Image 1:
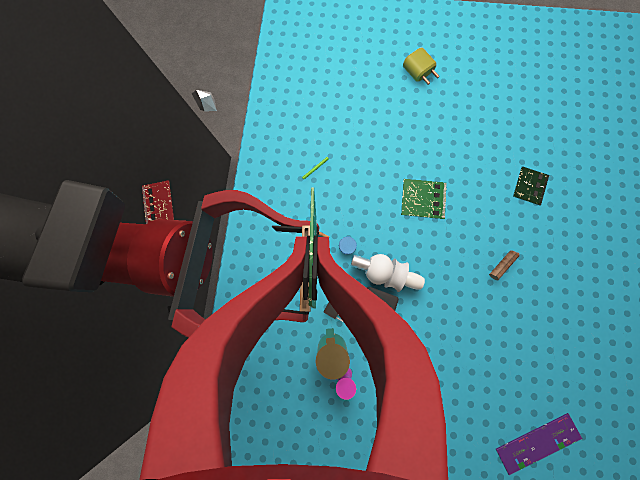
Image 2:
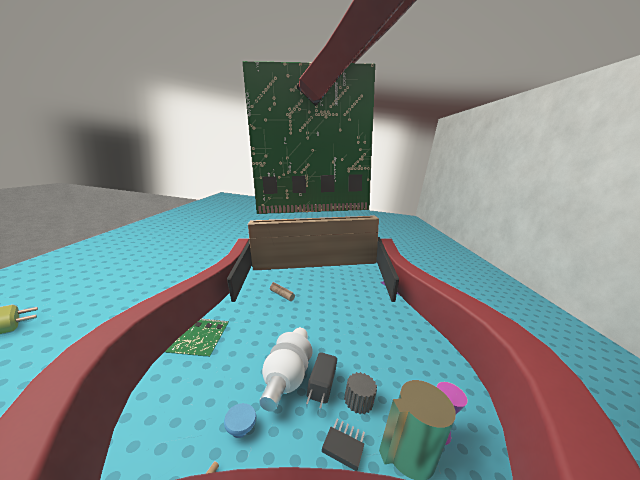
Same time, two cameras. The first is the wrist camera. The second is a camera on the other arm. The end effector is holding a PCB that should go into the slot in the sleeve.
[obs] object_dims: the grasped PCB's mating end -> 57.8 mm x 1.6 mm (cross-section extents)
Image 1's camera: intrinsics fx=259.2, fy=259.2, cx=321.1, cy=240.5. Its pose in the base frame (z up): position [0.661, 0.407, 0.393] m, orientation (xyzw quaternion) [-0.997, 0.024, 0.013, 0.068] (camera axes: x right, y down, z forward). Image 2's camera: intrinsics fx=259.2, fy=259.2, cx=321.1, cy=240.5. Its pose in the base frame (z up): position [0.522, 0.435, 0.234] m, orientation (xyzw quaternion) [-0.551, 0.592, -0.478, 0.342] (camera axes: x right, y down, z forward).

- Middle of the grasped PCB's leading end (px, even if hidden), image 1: x=315, y=266
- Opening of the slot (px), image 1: x=305, y=266
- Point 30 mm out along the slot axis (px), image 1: x=302, y=257
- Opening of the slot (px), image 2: x=314, y=219
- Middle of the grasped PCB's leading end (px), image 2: x=314, y=211
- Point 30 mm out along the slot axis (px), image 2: x=312, y=154
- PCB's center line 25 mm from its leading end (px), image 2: x=312, y=160
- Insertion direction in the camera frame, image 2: [0.02, 0.95, 0.30]
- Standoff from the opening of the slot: 2.3 mm
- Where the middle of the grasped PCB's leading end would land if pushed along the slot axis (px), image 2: x=314, y=216
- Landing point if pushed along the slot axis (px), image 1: x=315, y=267

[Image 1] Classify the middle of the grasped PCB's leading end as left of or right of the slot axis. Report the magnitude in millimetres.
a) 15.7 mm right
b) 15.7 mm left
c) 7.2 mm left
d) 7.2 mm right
d

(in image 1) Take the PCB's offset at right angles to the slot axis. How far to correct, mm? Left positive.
7.2 mm

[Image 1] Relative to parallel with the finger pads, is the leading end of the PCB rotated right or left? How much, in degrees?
1 deg right

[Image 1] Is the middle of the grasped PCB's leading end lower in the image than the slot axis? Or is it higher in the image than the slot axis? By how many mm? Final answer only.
0.6 mm lower
